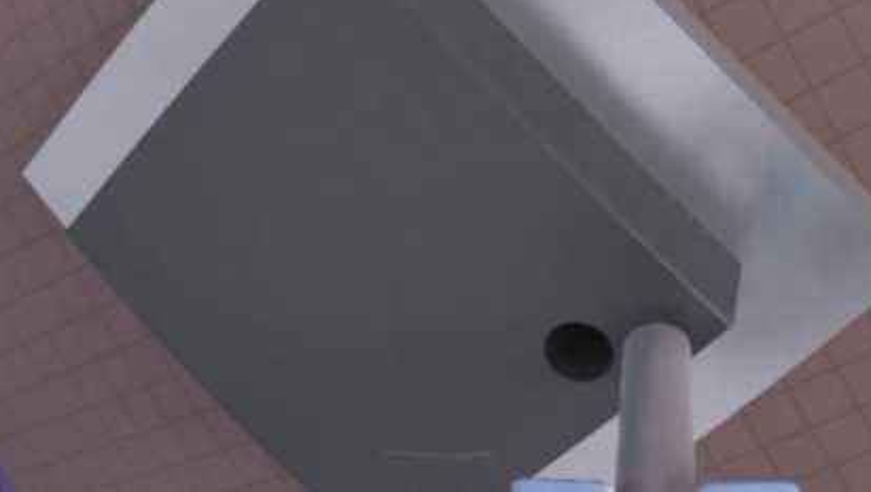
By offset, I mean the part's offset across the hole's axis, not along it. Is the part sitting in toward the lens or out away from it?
in
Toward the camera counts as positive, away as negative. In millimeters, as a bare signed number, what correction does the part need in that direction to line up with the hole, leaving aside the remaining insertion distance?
-5.0
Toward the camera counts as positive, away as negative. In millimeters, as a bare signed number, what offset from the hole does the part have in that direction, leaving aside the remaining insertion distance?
5.0
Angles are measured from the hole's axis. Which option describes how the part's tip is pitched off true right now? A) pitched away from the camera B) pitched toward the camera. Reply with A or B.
B
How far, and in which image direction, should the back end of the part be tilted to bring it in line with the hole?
9° to the left
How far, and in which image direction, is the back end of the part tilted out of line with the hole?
9° to the right
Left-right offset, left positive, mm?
-8.5 mm
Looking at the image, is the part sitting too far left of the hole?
No
